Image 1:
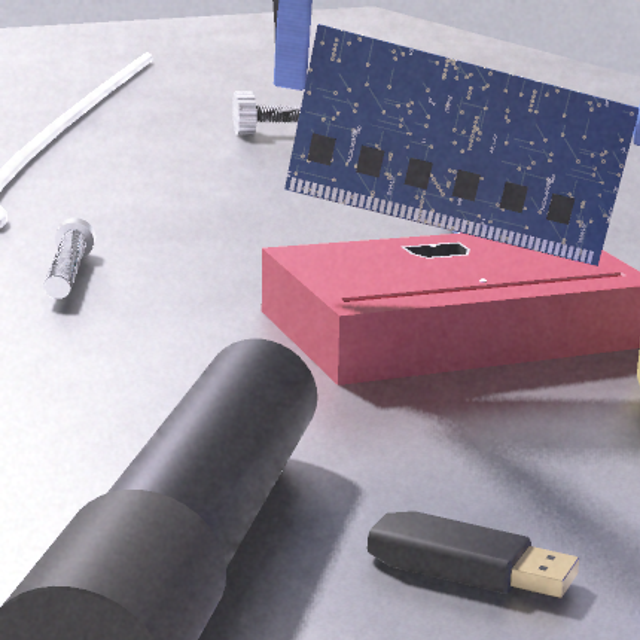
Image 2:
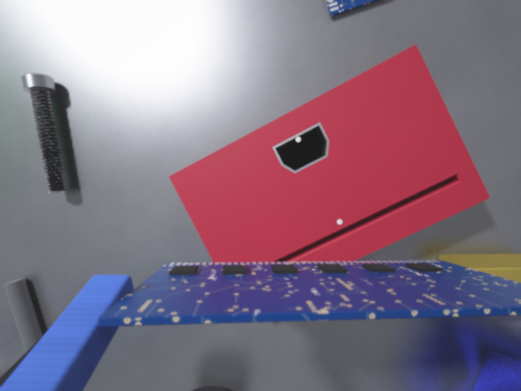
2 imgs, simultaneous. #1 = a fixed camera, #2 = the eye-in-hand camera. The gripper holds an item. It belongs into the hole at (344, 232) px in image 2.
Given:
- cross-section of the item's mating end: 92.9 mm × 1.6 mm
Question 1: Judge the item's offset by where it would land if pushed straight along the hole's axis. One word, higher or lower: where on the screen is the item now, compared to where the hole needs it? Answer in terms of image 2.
lower

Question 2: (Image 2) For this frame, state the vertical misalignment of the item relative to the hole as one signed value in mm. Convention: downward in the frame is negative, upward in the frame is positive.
-7 mm

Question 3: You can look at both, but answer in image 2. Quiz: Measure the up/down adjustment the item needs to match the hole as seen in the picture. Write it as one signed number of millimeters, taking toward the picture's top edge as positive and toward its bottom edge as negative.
+7 mm

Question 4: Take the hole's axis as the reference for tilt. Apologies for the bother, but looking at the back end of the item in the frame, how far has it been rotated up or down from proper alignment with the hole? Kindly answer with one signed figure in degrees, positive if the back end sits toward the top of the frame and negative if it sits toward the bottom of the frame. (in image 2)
+6°

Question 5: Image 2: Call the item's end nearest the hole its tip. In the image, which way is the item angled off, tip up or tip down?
Tip down

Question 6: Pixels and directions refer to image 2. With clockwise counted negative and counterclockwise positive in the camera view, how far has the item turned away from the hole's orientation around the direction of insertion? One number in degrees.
-27°

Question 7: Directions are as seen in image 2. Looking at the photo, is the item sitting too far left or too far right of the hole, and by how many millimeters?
Too far left, 15 mm

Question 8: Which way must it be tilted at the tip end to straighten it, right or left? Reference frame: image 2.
right

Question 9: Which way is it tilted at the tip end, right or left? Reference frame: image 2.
left
